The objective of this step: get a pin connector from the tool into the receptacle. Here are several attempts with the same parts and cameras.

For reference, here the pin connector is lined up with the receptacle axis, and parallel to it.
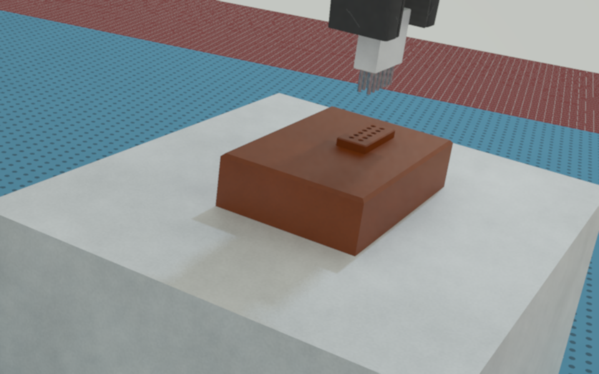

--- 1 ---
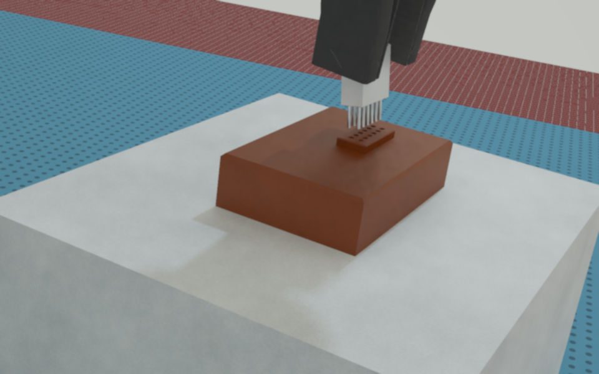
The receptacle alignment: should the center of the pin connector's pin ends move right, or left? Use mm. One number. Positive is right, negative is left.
1
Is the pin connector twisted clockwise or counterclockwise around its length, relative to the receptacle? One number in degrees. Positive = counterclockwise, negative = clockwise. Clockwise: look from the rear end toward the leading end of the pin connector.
0
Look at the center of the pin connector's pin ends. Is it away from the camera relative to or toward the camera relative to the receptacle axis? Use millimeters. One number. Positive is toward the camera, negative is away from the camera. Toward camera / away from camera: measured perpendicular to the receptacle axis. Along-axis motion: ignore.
-3
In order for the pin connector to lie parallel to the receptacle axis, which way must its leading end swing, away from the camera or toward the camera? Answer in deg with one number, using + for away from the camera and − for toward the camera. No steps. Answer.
5
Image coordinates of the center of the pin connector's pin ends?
(364, 123)
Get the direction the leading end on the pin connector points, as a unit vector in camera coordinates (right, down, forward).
[-0.01, 0.96, 0.29]
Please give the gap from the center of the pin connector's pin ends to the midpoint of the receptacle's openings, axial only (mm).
2 mm

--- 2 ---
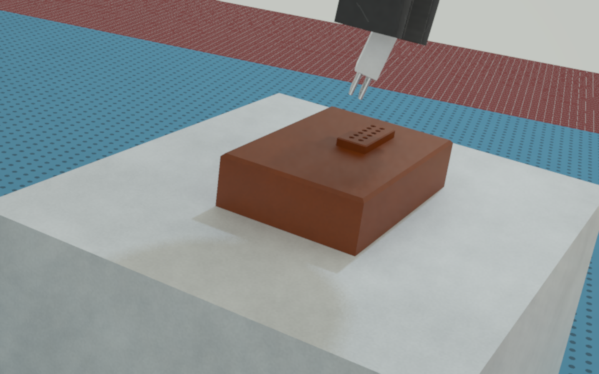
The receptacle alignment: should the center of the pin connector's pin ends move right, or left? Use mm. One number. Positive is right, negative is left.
6
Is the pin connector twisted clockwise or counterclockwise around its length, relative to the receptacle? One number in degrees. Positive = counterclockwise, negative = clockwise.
22
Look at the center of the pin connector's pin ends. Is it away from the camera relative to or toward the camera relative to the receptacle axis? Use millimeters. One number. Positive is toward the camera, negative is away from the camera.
3
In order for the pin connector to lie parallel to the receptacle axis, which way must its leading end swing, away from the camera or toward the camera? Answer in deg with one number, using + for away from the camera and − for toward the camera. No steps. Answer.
7
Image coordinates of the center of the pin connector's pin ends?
(356, 92)
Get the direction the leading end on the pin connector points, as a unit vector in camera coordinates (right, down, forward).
[-0.41, 0.87, 0.27]
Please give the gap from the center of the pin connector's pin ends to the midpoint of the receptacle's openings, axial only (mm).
15 mm
